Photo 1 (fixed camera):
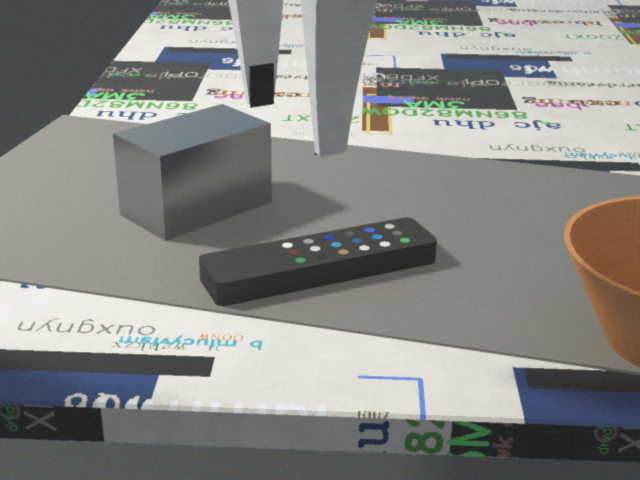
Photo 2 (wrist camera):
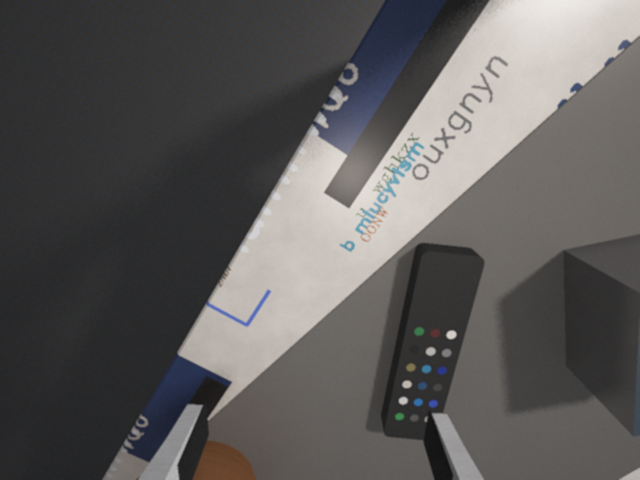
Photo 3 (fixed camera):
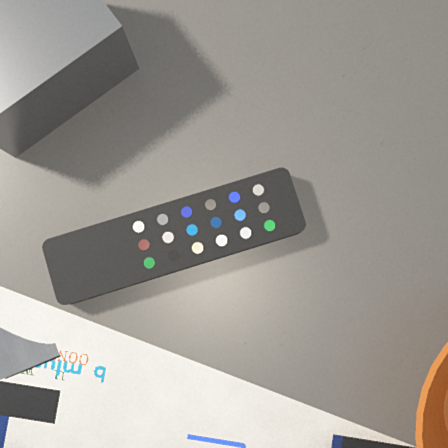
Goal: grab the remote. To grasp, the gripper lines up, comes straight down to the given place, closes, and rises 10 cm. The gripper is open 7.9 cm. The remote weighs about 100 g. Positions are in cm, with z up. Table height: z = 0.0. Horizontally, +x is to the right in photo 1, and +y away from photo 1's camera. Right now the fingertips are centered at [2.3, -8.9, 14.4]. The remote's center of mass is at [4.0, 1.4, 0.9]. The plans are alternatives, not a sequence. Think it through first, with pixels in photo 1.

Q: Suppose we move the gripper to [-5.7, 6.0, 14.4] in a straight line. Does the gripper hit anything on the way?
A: Path of the gripper's tip: [293, 127] to [179, 49]
Height above the table: 14.4 cm to 14.4 cm
Nothing is in the way.
Answer: No.

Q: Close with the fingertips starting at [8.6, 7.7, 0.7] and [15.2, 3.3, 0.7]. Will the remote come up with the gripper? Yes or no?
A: Open fingertips: [381, 222] and [476, 250]
Their height above the table: 0.7 cm
Way in: clear.
The fingers overlap it by 1.0 cm from their tips.
They meet a corner or a slope.
That's too steep for friction to hold.
Answer: No

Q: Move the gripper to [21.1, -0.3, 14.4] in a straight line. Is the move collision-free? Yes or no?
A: Path of the gripper's tip: [293, 127] to [598, 83]
Height above the table: 14.4 cm to 14.4 cm
Nothing is in the way.
Answer: Yes
